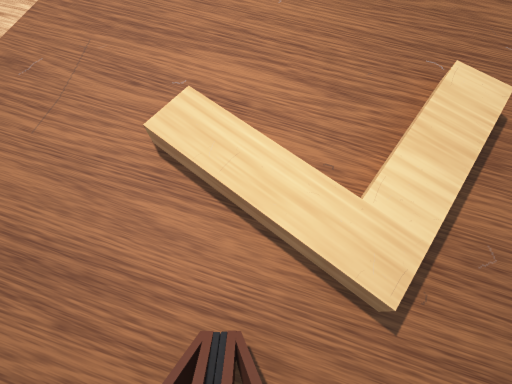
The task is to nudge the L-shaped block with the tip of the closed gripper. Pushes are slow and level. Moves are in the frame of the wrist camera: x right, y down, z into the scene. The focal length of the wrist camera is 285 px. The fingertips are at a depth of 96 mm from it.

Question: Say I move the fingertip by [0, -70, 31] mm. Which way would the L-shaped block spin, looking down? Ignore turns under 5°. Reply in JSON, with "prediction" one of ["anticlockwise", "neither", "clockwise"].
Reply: {"prediction": "clockwise"}

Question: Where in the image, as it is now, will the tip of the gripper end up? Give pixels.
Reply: [229, 146]

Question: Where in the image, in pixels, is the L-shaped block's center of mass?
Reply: [348, 168]
